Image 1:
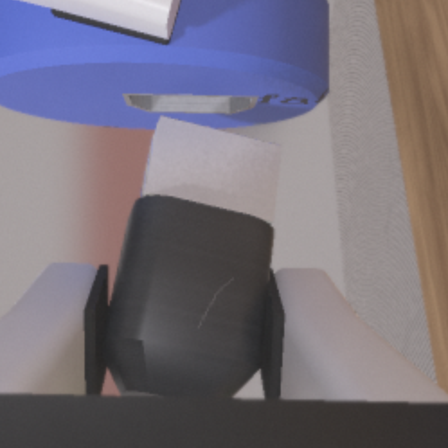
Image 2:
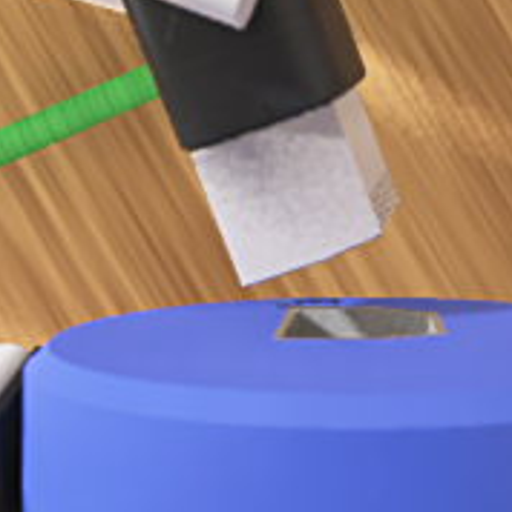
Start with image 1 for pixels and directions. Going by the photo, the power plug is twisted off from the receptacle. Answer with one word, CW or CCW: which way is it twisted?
CW
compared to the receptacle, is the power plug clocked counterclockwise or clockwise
clockwise
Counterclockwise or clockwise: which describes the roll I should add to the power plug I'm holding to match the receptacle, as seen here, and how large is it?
Counterclockwise, 10°.
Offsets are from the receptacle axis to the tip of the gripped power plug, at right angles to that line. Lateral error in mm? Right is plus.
4 mm
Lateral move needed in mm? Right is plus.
-4 mm
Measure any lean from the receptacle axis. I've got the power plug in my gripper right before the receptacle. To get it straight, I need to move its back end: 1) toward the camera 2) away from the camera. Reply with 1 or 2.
2
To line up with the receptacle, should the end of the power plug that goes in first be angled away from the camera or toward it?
toward
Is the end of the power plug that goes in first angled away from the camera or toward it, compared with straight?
away
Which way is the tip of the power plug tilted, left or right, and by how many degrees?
Right, 8 degrees
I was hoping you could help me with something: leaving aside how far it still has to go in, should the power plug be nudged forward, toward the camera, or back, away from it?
back
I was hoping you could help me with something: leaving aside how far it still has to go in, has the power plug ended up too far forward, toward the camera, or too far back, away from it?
forward
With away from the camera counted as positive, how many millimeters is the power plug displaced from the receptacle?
-3 mm
